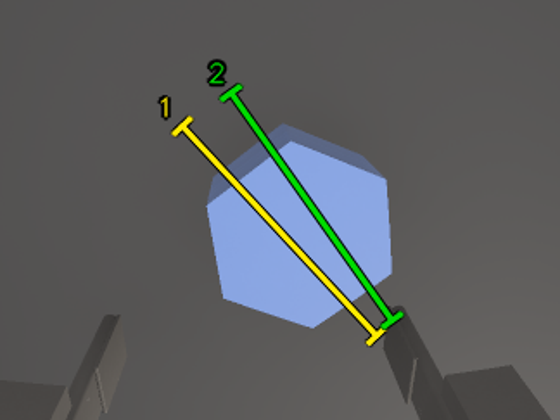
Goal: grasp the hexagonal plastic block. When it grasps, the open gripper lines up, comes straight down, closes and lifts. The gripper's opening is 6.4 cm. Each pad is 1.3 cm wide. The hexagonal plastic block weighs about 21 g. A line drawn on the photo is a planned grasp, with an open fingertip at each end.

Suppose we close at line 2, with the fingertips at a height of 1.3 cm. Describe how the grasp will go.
It's held firmly, and lifts cleanly.
